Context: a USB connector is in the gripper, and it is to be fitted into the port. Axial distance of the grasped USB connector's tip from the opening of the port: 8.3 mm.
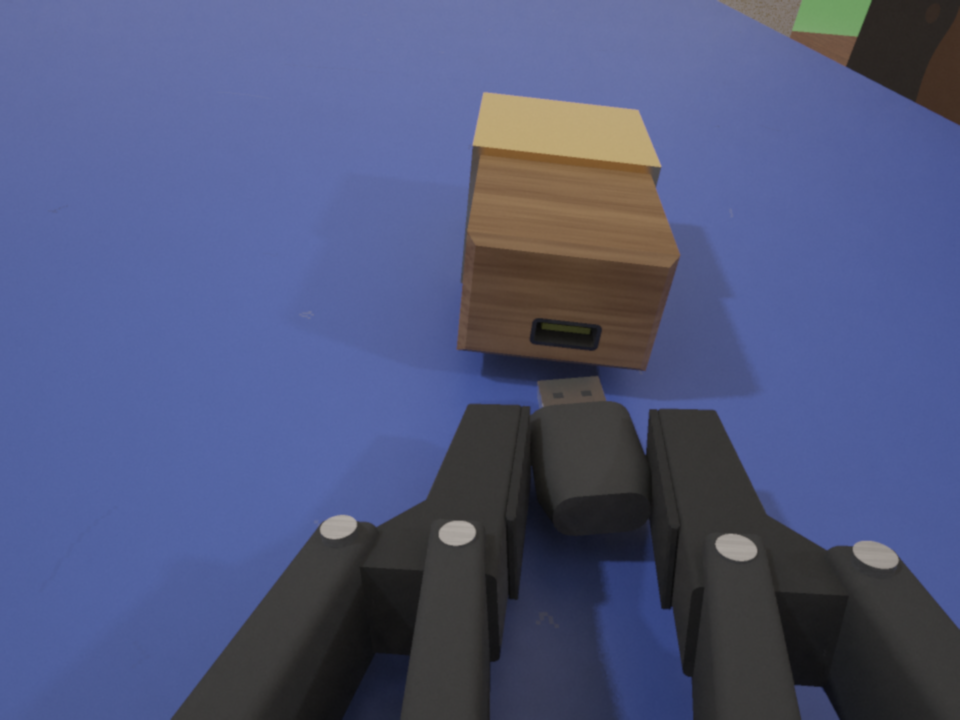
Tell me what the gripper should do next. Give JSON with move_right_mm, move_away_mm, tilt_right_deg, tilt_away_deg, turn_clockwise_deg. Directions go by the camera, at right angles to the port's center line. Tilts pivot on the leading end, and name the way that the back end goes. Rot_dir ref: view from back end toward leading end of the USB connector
{"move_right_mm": 0.3, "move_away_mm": -6.9, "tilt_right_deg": -6, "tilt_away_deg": 4, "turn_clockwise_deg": 9}

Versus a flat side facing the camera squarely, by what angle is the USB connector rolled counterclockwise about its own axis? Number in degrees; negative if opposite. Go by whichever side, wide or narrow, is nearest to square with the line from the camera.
-12

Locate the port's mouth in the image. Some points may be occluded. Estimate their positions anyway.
(565, 334)

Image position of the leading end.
(567, 387)

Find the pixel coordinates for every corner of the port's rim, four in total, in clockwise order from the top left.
(536, 321), (598, 328), (593, 347), (533, 340)

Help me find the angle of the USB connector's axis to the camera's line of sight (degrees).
35

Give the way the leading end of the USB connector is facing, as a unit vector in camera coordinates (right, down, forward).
[-0.04, -0.53, 0.85]

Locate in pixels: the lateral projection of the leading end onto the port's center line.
(567, 359)

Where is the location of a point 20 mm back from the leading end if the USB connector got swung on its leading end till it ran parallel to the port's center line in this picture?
(572, 459)

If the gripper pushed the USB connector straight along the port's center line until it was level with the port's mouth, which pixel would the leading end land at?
(566, 362)
